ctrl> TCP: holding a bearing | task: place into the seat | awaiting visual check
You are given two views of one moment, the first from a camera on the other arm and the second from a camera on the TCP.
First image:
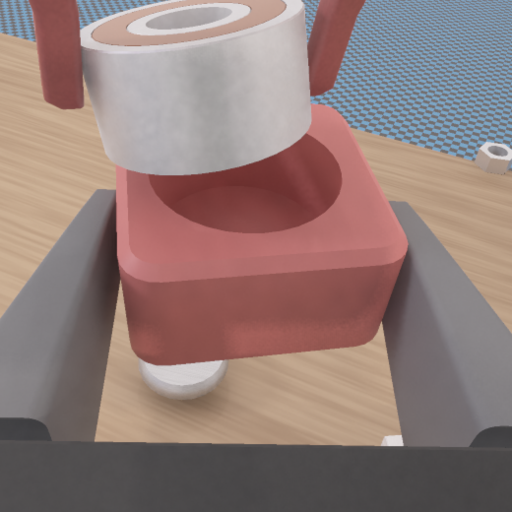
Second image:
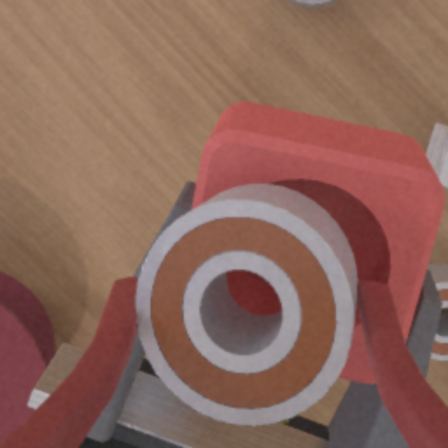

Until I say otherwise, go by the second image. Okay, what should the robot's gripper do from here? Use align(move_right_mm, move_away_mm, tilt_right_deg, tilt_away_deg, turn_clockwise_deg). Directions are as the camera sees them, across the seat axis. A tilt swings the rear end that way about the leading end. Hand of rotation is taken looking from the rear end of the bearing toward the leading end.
align(8.5, 0.8, 7, 13, 0)
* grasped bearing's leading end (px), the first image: (207, 128)
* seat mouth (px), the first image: (245, 168)
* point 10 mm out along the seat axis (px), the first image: (248, 129)
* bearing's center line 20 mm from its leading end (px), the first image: (190, 25)
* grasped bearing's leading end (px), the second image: (261, 279)
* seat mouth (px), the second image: (300, 263)
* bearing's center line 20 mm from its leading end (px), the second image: (242, 309)
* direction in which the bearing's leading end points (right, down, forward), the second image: [0.18, 0.03, 0.98]
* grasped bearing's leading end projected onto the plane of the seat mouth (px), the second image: (265, 255)
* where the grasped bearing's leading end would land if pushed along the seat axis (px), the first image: (207, 170)
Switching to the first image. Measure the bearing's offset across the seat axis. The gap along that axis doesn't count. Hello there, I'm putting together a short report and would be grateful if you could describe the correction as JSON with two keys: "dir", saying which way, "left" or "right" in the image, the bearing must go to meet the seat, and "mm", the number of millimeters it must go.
{"dir": "right", "mm": 8}
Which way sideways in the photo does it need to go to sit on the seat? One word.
right
